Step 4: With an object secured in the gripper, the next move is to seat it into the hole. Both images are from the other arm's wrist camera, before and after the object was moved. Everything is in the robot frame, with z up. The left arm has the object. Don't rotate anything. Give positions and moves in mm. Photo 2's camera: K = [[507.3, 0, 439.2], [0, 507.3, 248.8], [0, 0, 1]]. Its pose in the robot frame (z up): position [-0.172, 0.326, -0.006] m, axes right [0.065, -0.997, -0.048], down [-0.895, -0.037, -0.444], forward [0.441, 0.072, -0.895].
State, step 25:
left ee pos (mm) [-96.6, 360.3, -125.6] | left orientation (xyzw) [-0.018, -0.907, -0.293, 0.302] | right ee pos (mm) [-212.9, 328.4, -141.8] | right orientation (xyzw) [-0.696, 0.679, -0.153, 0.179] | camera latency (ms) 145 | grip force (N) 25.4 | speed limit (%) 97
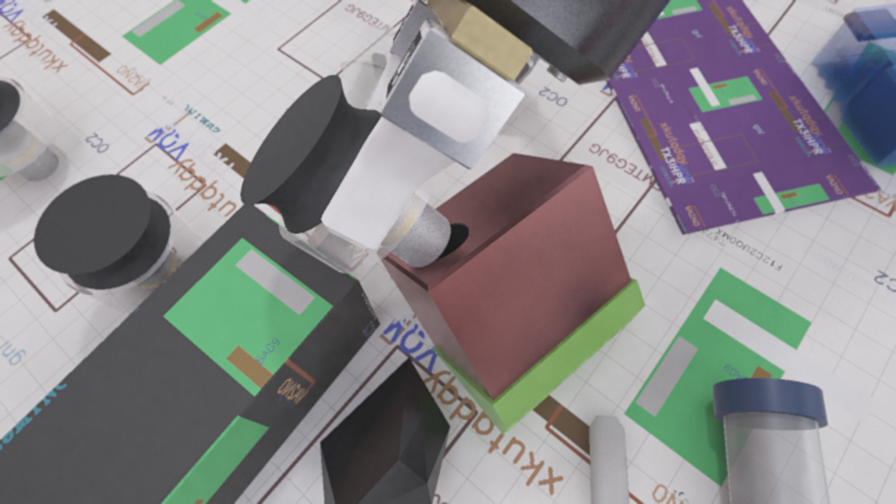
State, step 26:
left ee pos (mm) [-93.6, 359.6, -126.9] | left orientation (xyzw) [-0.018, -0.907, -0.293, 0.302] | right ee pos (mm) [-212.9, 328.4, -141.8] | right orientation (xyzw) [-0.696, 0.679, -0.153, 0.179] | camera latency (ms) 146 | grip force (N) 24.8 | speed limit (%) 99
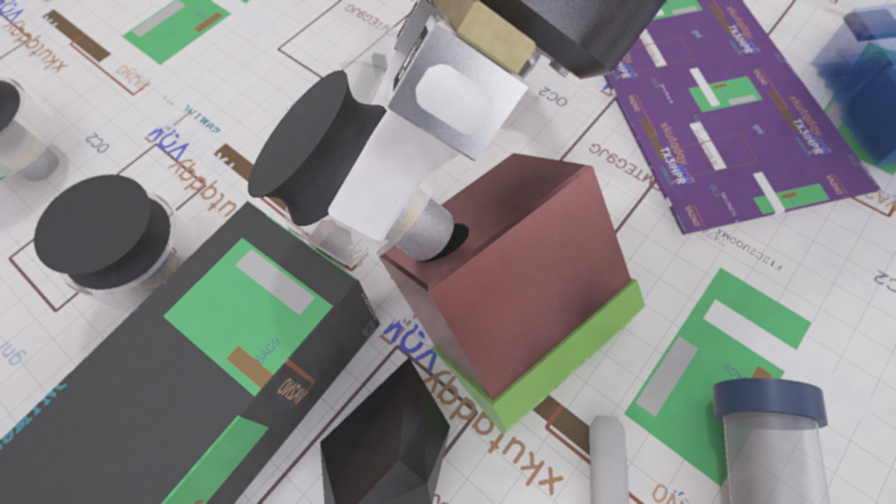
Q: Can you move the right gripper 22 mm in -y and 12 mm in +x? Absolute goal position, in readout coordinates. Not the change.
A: [-200.9, 306.4, -141.8]
